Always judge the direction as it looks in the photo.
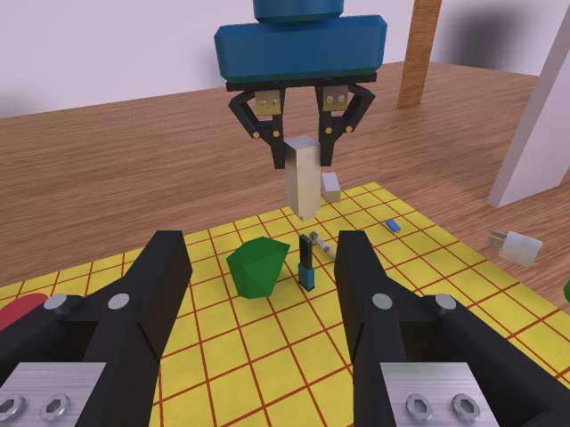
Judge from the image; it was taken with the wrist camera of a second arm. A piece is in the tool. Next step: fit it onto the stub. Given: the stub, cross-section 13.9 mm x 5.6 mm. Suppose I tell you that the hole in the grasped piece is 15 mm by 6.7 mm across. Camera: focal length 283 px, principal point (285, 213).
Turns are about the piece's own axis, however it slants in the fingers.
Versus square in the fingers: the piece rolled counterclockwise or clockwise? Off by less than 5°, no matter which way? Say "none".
Counterclockwise
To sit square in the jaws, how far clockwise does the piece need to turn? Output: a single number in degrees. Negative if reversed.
25
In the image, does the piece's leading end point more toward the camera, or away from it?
Away
